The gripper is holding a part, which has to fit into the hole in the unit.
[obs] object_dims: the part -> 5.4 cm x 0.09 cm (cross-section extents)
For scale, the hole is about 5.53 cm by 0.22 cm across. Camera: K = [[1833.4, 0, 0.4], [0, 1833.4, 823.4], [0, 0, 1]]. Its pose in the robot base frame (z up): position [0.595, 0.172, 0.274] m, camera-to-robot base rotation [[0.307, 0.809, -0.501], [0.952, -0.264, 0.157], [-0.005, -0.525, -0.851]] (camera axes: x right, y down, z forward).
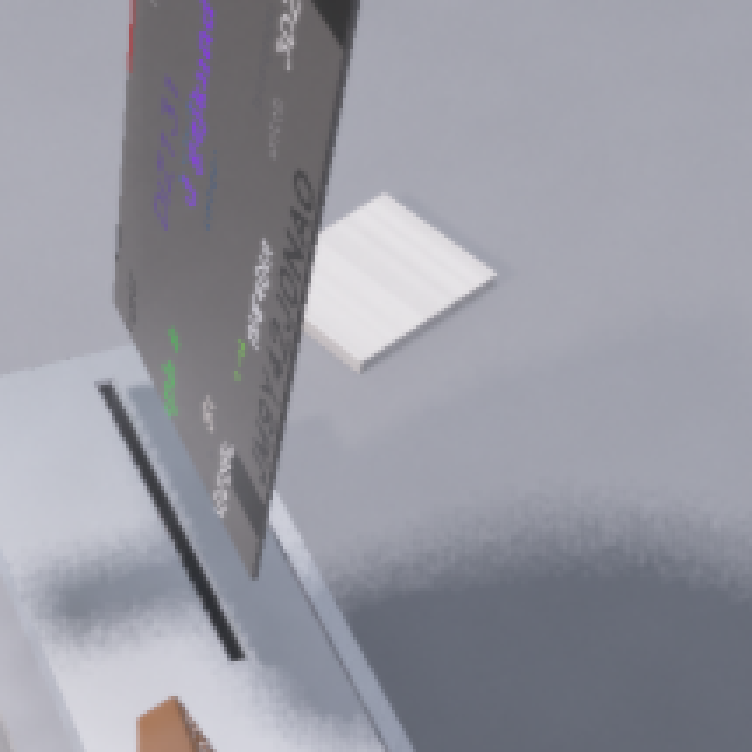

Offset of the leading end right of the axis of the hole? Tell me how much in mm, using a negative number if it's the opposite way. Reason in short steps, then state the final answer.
Leading end at (181, 434), hole at (169, 512)
Gap along the axis ≈ 17.6 mm
Pushed straight in, it lands at (172, 519)
Its miss has a component of 3.7 px right
Scale that way ≈ 6.89 px/mm
Offset = 3.7 / 6.89 = 0.5 mm
=> 0.5
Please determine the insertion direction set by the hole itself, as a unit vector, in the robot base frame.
[0.00, 0.00, -1.00]
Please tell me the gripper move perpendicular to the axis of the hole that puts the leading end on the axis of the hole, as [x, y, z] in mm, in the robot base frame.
[-1.4, 0.1, 0.0]
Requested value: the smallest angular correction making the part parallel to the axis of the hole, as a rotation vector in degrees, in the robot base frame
[0, 0, 0]
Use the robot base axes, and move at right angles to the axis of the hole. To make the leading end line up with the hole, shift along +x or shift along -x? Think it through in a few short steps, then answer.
Move right ≈ -0.5 mm, along [0.43, 0.90, 0.00]
Move farther from the camera ≈ 1.3 mm, along [-0.90, 0.43, 0.00]
x: -0.5 × 0.43 + 1.3 × -0.9 = -1.4 mm
=> -x
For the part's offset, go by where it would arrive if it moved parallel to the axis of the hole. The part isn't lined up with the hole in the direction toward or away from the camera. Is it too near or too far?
Too near
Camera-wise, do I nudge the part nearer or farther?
farther
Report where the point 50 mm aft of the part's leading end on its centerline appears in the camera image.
(216, 124)
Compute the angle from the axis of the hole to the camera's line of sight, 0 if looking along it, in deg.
42 deg
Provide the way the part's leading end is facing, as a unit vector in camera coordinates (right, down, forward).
[0.01, 0.52, 0.85]
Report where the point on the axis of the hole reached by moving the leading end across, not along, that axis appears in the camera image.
(178, 426)
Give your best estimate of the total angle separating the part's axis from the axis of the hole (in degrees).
0 deg
